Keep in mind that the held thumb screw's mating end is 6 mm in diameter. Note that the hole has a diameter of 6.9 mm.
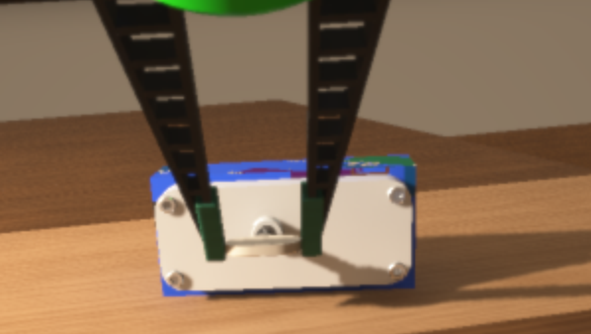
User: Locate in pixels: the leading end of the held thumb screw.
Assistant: (263, 235)

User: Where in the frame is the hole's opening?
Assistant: (267, 234)

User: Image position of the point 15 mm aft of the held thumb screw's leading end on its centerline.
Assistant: (263, 243)

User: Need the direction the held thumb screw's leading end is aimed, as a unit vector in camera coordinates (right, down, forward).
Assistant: [0.00, -0.25, 0.97]

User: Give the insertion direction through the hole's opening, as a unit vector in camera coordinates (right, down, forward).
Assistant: [0.06, -0.32, 0.94]

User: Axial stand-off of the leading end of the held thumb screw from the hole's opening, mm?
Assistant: Can't tell exactly from this far: probably 0 to 19 mm. A closer look would settle it.

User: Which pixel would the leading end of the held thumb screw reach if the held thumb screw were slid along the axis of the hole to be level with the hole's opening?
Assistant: (263, 235)

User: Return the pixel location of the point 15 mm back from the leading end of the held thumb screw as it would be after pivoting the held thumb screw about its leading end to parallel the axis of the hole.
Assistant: (260, 246)

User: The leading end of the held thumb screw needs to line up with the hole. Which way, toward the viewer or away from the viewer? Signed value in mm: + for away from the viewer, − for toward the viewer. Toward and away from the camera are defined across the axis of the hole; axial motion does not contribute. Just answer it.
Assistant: -0.8

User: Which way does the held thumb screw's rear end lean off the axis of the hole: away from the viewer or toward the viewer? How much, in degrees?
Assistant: 5° toward

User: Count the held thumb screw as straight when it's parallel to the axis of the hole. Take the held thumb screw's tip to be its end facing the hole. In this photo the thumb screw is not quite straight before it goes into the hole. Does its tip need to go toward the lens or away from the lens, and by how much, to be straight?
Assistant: Toward the lens, 5°
